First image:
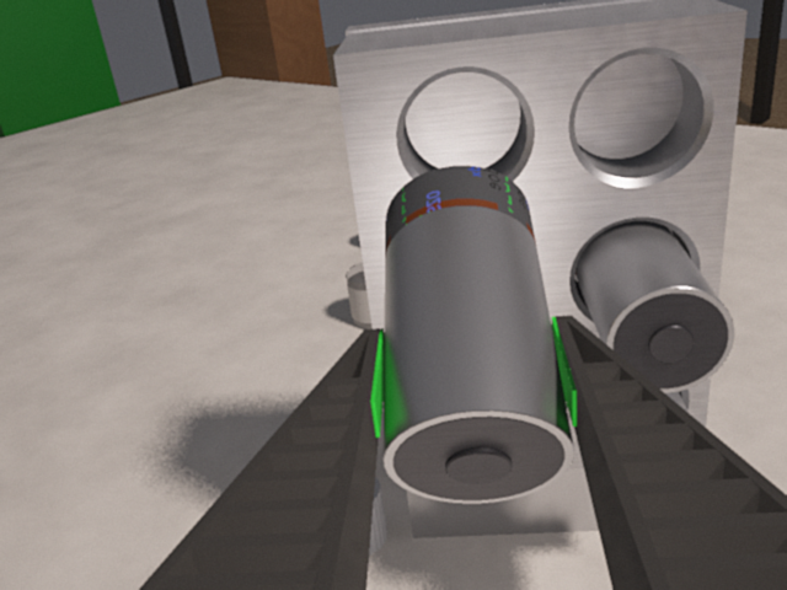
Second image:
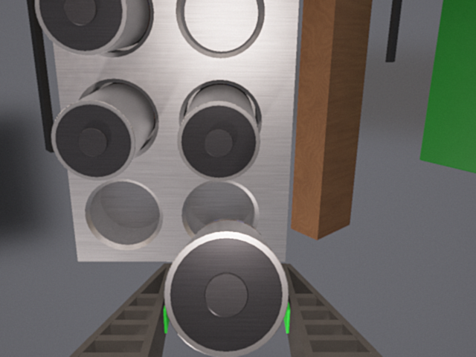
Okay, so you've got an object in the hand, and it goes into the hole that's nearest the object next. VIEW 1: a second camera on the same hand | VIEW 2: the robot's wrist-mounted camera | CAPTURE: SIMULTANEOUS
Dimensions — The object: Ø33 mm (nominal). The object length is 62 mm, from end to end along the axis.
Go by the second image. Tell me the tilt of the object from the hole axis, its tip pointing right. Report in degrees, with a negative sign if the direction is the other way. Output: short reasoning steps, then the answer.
Tip at (228, 259)
50 mm back along its center line: (226, 285)
If it were straight, that would be at (228, 345)
The difference has a component of 2.7 px left
At about 3.44 px/mm, that's 2.7 / 3.44 = 0.8 mm
Its tail end leans asin(0.8 / 50) = 1° that way, so its tip points right
Answer: 1
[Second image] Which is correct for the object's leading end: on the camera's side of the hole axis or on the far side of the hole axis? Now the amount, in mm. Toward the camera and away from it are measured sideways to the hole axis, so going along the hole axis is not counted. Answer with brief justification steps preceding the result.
The second image: tip at (228, 259), hole at (220, 215)
The first image: tip at (457, 220), hole at (465, 137)
Let g be the gap along the axis, d the offset away from the second image's camera, and s the offset to the right in the second image
s ≈ 3.9 mm
In the second image it looks 17.3 mm out along the axis: 0.41 g + 0.91 d - 0.02 s = 17.3
In the first image it looks 18.3 mm out along the axis: 0.27 g - 0.96 d - 0.08 s = 18.3
Solving: g = 52.6 mm, d = -4.6 mm
Answer: 4.6 mm to the camera's side
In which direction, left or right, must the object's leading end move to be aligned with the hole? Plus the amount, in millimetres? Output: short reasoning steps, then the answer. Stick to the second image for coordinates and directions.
Tip at (228, 259), hole at (220, 215)
Gap along the axis ≈ 52.0 mm
Pushed straight in, it lands at (228, 207)
Its miss has a component of 7.6 px right
Scale that way ≈ 1.95 px/mm
Offset = 7.6 / 1.95 = 3.9 mm
Answer: 3.9 mm left
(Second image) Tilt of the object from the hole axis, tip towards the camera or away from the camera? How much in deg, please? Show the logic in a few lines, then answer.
Tip at (228, 259)
50 mm back along its center line: (226, 285)
If it were straight, that would be at (228, 345)
The difference has a component of 52.8 px towards the camera
At about 2.91 px/mm, that's 52.8 / 2.91 = 18.1 mm
Its tail end leans asin(18.1 / 50) = 21° that way, so its tip points away from the camera
Answer: 21 degrees away
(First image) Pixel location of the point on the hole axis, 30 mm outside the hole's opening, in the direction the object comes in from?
(469, 169)
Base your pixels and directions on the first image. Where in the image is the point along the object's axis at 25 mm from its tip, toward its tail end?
(464, 303)
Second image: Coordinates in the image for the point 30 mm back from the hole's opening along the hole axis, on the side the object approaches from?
(219, 243)
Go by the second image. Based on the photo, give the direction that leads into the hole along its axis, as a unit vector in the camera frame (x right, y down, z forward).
[-0.01, -0.31, 0.95]
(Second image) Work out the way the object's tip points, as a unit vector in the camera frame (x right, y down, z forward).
[-0.01, 0.05, 1.00]
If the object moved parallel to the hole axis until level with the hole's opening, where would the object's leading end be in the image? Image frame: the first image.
(452, 153)
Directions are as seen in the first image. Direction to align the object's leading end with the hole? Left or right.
right
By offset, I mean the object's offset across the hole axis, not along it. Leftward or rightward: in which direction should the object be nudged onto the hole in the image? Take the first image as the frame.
Rightward
